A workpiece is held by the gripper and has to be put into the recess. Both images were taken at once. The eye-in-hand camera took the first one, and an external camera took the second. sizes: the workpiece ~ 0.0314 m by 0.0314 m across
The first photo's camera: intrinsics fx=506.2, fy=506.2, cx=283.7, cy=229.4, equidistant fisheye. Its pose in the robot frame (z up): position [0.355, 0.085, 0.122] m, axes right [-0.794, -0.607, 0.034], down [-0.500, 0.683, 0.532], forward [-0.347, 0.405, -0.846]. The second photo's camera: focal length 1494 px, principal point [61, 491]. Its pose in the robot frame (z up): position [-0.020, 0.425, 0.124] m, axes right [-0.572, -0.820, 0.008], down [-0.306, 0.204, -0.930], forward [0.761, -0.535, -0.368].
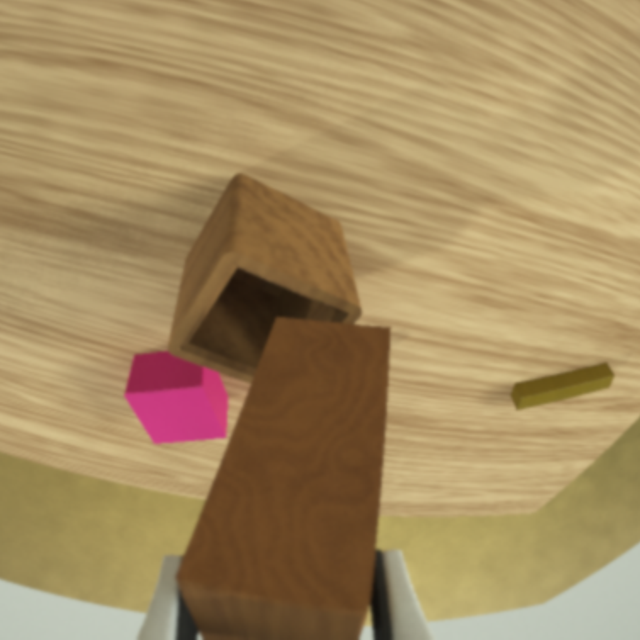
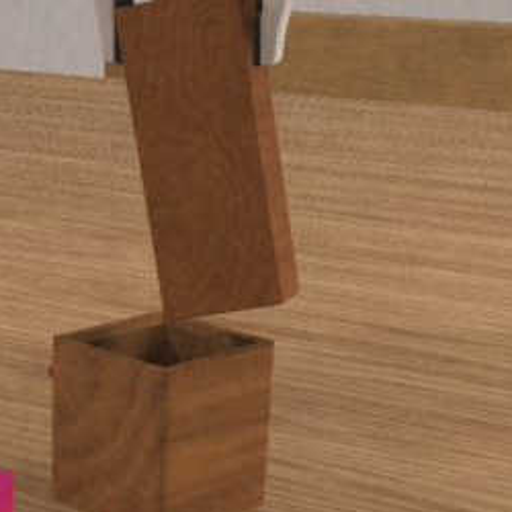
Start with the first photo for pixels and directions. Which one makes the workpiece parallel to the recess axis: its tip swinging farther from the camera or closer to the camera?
closer
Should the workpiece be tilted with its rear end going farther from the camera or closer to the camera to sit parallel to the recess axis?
farther
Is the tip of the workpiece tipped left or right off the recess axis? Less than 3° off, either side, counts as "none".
right
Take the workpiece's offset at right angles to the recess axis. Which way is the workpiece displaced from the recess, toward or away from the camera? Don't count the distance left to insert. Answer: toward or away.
away
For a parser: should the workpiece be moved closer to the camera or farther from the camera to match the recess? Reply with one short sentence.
It should be moved closer to the camera.
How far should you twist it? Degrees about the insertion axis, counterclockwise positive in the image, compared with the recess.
-32
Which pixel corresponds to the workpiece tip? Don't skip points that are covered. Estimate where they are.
[331, 365]
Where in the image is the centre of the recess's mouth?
[261, 332]
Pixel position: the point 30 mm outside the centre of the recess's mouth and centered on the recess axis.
[262, 412]
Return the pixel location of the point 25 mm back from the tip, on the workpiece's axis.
[319, 426]
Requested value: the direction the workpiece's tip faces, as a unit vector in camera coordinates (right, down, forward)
[0.20, -0.41, 0.89]
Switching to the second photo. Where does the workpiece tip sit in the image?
[234, 307]
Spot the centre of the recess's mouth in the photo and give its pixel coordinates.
[163, 339]
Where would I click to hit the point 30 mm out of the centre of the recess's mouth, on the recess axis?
[166, 232]
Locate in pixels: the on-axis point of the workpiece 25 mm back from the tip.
[219, 214]
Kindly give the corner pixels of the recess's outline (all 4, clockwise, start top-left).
[76, 337], [162, 317], [250, 341], [164, 364]
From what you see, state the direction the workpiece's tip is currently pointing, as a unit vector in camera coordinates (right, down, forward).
[0.17, 0.97, 0.18]
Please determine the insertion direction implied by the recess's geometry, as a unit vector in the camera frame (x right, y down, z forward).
[-0.01, 0.93, 0.37]
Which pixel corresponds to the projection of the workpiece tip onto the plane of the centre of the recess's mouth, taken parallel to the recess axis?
[232, 348]
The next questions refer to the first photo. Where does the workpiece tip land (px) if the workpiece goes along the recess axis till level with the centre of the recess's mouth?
[327, 337]
